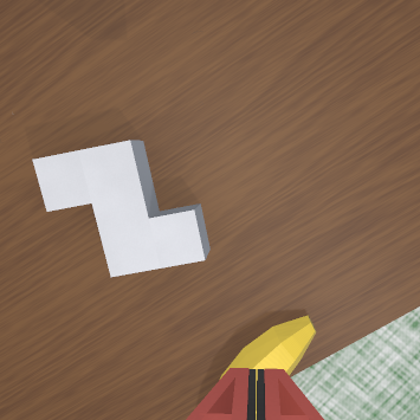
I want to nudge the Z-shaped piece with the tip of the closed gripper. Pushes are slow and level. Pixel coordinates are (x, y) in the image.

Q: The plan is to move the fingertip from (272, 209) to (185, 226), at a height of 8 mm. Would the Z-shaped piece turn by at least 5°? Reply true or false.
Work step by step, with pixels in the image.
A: In the image, it goes mostly left.
The center of mass is at (127, 207).
The push's line passes below the center of mass.
Pushing left, below the center of mass, turns it clockwise.
Answer: true
